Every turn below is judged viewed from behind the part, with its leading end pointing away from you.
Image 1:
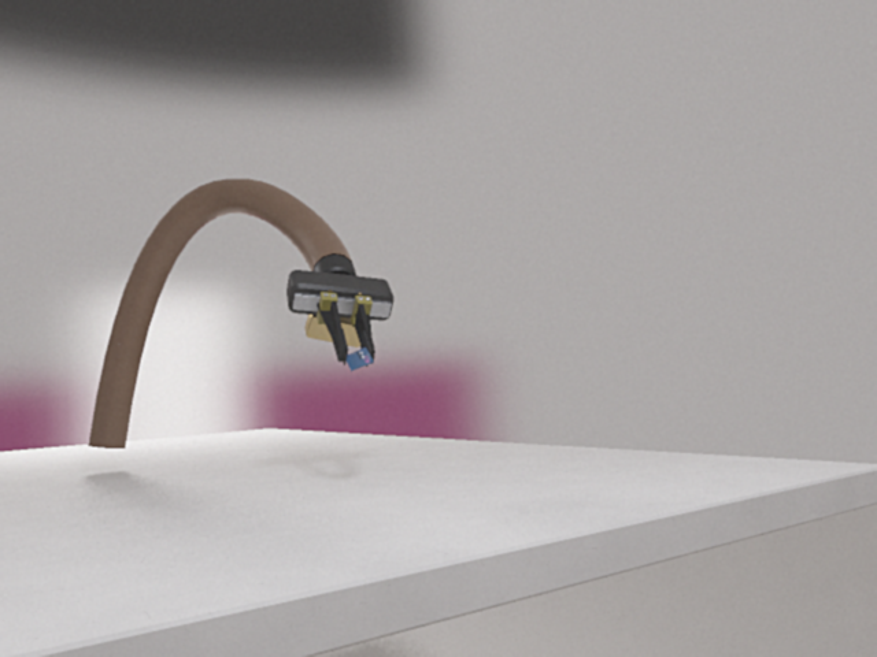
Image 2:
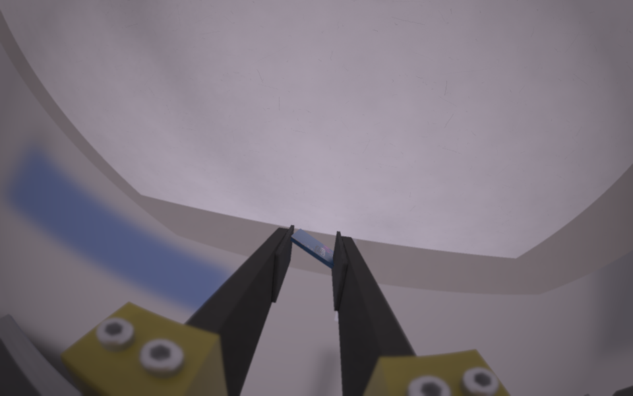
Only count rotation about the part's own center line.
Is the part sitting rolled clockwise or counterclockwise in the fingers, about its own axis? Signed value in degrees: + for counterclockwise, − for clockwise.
-27
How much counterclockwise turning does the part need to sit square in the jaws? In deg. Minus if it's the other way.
27
